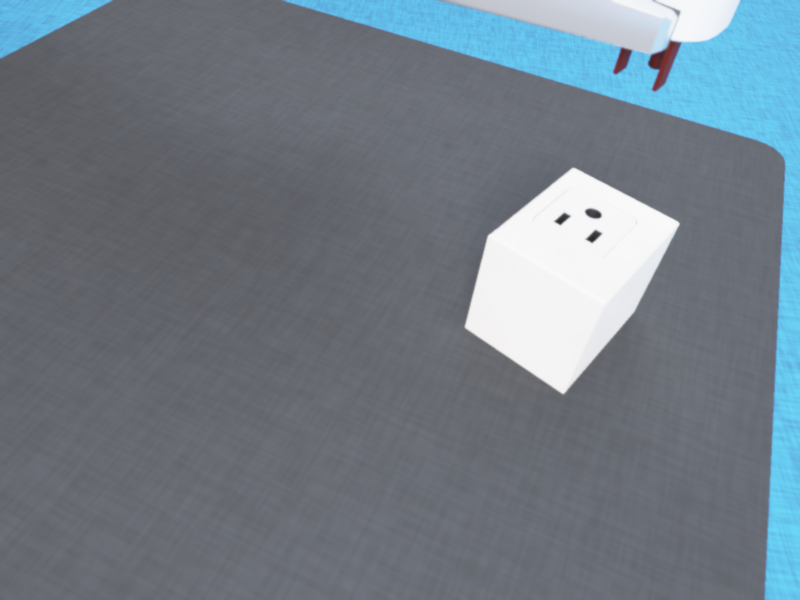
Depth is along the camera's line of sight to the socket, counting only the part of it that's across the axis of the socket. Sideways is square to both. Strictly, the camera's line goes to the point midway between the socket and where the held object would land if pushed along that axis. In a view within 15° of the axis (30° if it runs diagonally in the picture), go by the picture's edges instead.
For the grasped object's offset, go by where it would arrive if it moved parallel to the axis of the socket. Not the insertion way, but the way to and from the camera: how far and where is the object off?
6 mm too far from the camera

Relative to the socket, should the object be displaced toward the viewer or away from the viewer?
Toward the viewer

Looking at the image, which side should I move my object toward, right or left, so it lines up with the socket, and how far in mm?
Left, 1 mm

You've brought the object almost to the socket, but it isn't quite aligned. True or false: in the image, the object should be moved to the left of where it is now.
True
